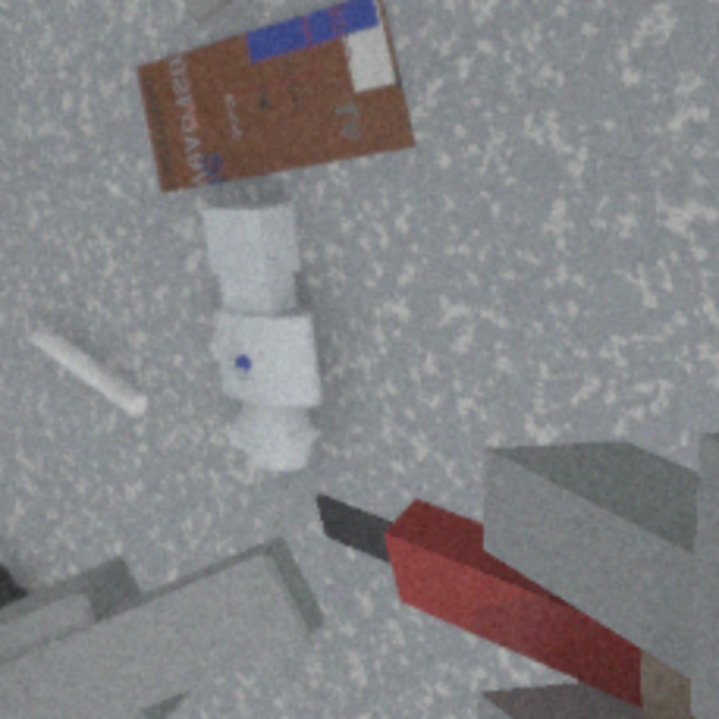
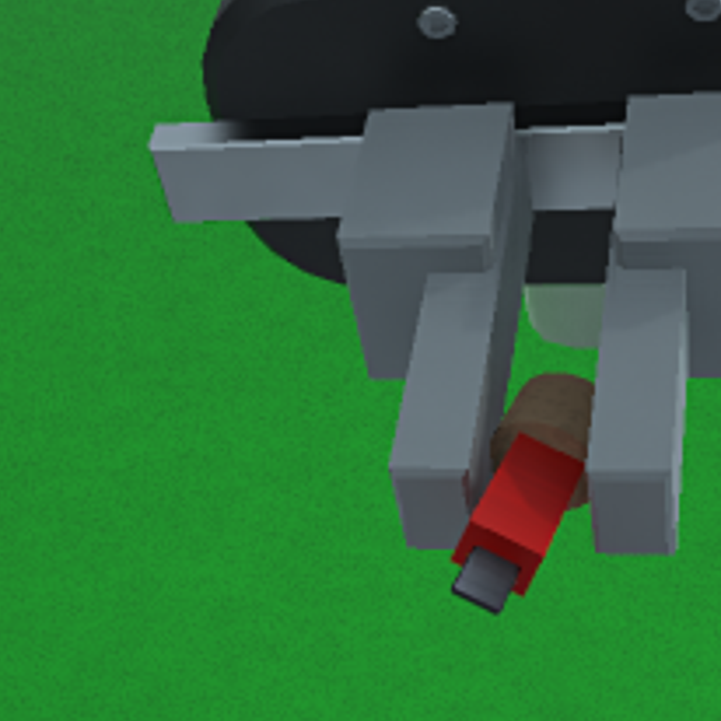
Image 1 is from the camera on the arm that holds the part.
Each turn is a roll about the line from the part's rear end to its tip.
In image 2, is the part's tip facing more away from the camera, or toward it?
toward
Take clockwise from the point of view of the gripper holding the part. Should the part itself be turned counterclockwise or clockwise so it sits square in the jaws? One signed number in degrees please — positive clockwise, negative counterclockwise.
26.2
